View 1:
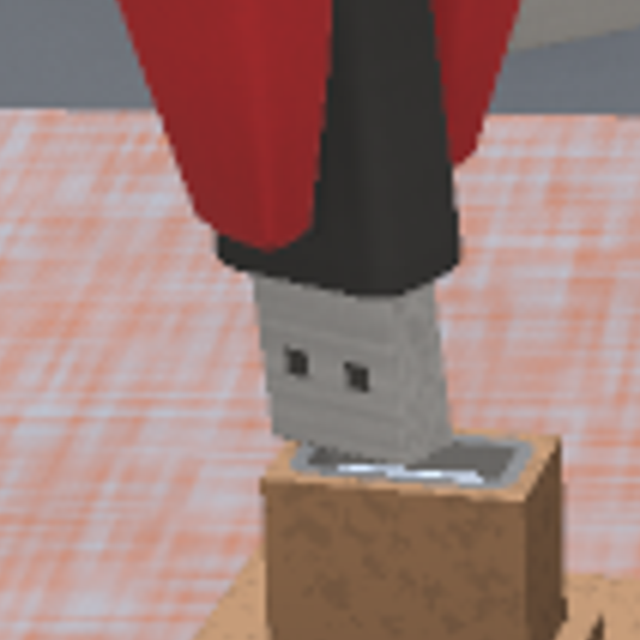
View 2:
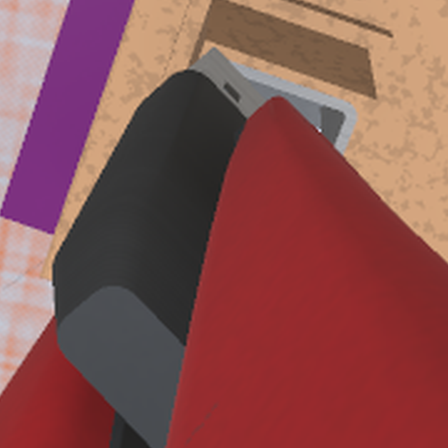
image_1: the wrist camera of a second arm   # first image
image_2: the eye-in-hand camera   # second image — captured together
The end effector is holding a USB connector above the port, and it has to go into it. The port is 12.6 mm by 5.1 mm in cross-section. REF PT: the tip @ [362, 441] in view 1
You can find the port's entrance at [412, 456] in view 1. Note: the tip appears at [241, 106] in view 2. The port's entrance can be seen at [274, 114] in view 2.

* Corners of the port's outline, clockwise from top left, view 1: [328, 431], [519, 447], [498, 482], [304, 466]
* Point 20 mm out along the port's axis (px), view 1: [401, 161]
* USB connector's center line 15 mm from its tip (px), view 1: [334, 219]
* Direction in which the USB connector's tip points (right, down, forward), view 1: [0.10, 0.97, 0.24]
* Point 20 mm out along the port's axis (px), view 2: [272, 222]
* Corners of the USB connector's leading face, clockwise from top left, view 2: [180, 75], [214, 44], [303, 138], [268, 167]
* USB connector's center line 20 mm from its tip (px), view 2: [212, 198]
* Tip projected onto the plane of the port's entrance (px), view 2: [241, 103]
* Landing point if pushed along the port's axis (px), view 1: [363, 452]
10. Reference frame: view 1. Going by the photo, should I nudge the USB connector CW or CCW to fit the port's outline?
Nudge it 26.8° CCW.
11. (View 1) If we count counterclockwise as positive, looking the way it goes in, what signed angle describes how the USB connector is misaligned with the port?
-26.8°
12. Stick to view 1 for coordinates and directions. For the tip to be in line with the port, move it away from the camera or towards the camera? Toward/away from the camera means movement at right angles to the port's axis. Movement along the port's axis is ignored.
Towards
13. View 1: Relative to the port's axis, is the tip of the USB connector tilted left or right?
Right
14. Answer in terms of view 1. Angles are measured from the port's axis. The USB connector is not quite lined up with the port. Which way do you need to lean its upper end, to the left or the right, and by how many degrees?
To the right, 4.8°
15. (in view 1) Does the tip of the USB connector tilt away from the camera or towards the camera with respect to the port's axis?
Towards
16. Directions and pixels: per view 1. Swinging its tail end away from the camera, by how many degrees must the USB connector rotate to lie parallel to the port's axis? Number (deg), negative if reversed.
-3.0
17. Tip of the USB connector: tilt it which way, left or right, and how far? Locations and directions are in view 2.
4.8° to the left
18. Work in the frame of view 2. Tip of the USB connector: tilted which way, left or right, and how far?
4.8° to the right
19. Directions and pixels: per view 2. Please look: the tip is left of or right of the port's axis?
Left
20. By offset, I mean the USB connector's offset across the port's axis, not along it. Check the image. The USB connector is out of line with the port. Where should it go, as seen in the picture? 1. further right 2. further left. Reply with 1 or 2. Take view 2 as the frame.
1
